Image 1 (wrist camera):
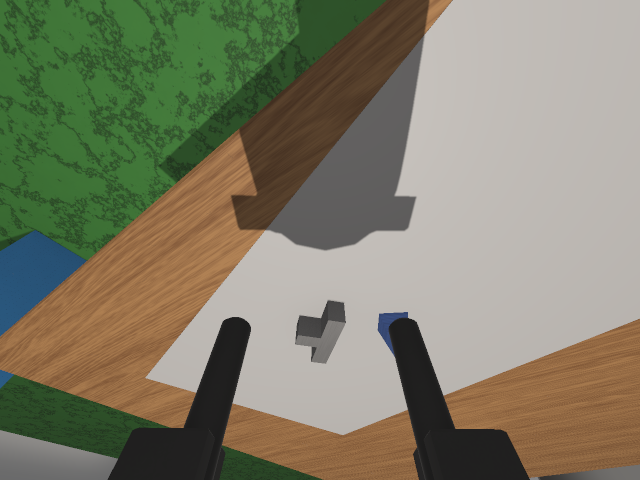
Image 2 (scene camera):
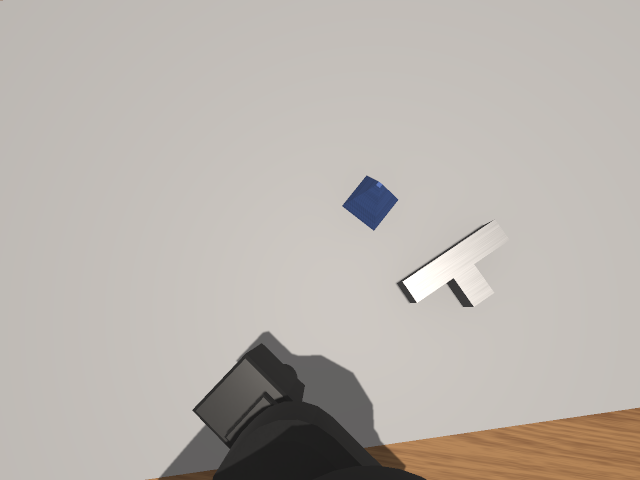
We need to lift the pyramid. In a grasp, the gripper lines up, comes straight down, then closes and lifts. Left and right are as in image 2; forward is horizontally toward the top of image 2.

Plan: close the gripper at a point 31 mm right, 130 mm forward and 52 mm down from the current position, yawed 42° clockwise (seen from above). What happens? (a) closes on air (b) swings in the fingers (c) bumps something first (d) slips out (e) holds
d
